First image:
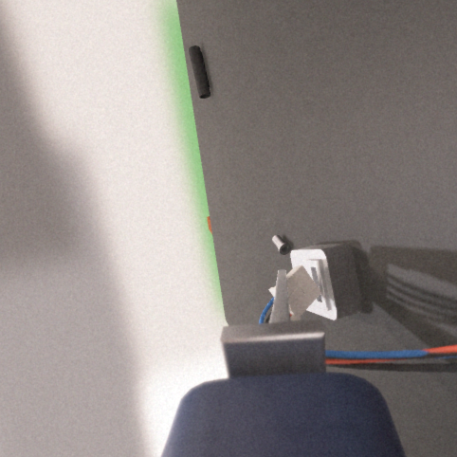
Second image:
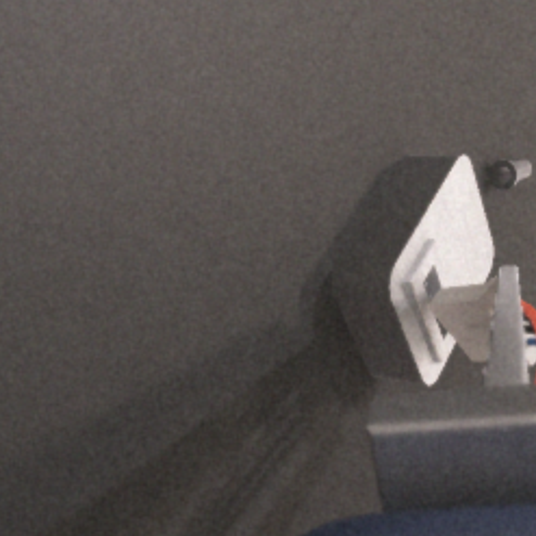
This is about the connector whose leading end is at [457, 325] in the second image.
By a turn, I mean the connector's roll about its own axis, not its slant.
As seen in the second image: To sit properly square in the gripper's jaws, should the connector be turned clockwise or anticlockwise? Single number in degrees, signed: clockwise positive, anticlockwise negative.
22
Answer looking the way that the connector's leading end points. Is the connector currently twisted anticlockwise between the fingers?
Yes
